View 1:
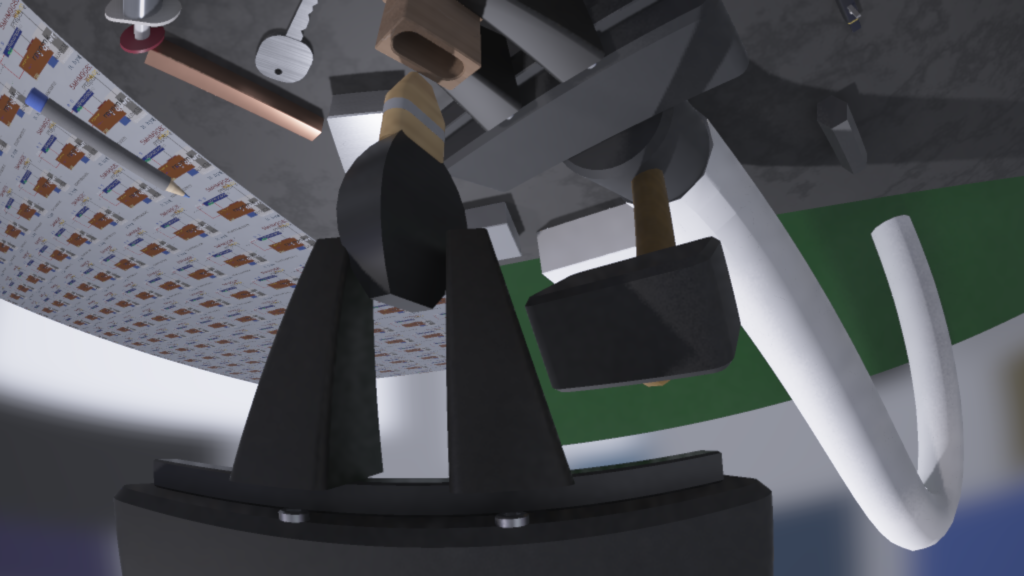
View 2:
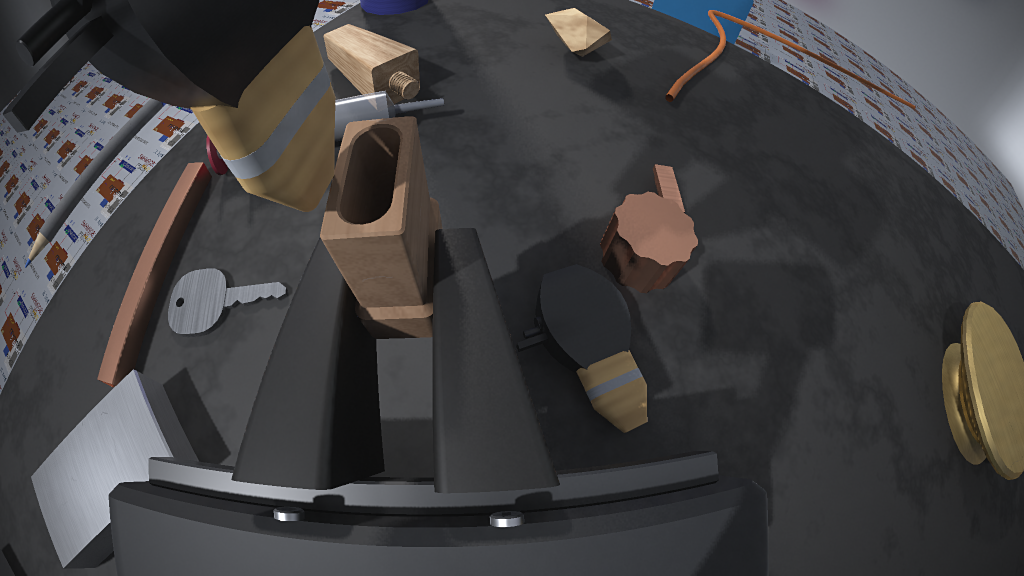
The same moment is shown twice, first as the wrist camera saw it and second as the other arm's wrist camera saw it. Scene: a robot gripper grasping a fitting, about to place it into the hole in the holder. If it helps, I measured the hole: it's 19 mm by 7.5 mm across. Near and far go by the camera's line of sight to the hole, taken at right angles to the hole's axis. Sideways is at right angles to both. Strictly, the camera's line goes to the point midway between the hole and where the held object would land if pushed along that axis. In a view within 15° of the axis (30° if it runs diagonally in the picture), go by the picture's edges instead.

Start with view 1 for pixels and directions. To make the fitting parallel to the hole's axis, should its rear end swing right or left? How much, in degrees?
right, 1 degree
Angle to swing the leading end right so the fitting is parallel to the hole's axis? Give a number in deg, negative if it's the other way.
-1
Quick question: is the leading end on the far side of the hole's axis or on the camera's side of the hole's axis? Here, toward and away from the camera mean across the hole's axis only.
far side
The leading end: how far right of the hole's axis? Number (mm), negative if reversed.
-1.5
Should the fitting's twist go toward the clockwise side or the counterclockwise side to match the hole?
counterclockwise
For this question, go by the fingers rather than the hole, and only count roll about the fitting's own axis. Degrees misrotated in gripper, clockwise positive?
-29°
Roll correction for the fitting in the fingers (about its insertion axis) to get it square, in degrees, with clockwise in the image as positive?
29°
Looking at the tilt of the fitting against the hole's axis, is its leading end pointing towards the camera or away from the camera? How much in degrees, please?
towards, 2 degrees
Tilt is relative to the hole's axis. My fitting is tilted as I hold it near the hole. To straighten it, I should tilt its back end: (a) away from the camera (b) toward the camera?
b
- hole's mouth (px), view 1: (428,56)
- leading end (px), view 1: (420,81)
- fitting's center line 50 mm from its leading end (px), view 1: (403,276)
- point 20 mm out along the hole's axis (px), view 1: (423,119)
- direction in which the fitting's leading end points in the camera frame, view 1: [-0.04, -0.95, 0.30]
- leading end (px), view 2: (317,189)
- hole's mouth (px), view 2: (370,168)
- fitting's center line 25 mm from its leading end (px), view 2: (244,39)
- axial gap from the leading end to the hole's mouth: 0.2 mm
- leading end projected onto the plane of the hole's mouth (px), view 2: (317,190)
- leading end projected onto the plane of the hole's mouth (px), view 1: (420,81)
